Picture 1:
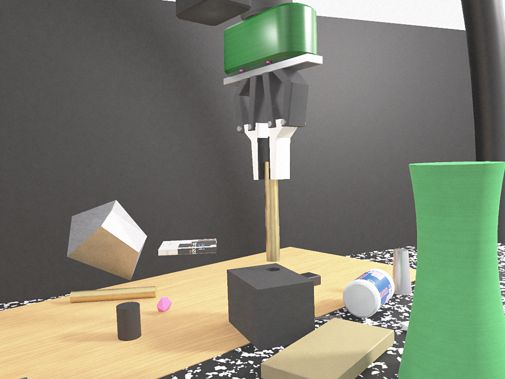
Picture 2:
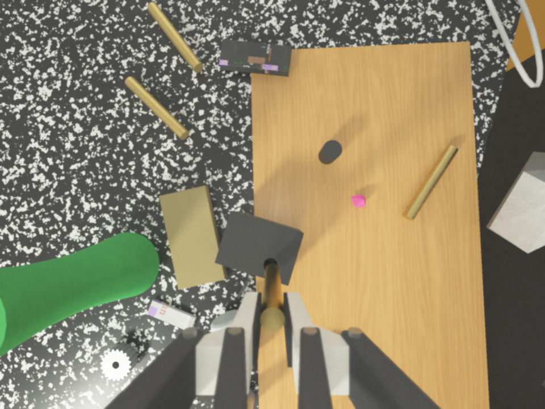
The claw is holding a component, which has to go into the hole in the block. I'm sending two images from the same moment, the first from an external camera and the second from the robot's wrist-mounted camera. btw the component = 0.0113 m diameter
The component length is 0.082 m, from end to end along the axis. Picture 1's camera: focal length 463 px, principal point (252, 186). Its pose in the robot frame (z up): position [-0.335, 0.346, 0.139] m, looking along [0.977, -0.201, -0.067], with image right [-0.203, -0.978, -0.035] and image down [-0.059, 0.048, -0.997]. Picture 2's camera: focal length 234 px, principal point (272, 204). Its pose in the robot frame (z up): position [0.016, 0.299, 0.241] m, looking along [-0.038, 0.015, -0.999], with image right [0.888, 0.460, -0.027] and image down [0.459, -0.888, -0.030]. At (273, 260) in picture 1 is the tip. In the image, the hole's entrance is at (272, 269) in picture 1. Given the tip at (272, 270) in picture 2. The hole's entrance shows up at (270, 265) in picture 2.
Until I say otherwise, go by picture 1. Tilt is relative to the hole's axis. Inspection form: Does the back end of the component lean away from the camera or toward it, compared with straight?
The back end leans 2° away from the camera.
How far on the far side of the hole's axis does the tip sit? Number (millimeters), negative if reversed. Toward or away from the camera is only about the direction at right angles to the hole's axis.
2.9
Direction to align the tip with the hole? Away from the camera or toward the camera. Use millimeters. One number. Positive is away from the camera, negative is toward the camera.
-2.9
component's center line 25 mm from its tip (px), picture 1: (272, 230)
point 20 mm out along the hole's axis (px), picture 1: (272, 245)
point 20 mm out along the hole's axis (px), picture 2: (269, 271)
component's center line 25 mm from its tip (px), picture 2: (272, 280)
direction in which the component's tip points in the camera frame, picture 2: [0.00, 0.00, 1.00]
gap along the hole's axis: 6.7 mm
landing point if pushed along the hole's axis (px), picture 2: (272, 268)
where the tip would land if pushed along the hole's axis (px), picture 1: (273, 268)
